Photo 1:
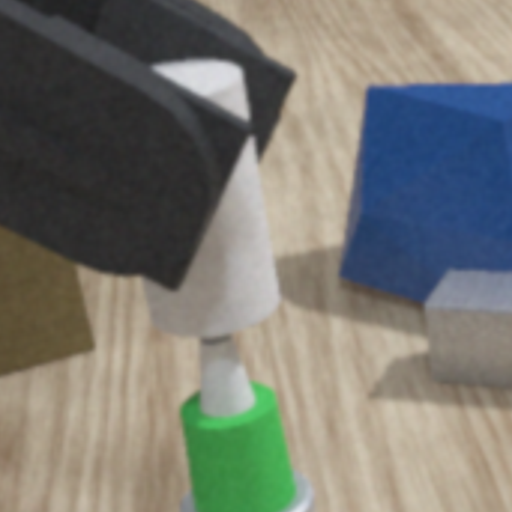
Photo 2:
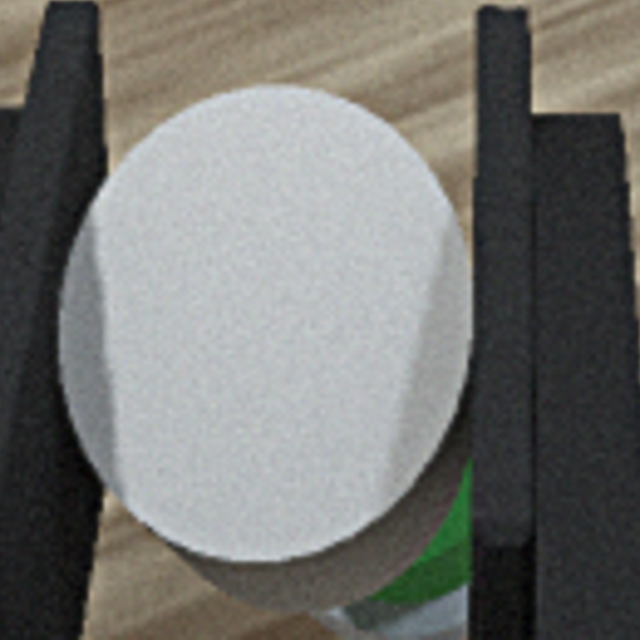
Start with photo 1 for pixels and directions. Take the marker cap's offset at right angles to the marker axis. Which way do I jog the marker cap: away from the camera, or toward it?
toward

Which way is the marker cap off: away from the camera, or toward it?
away

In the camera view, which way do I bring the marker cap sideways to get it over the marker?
To the left

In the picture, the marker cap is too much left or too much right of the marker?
Too much right
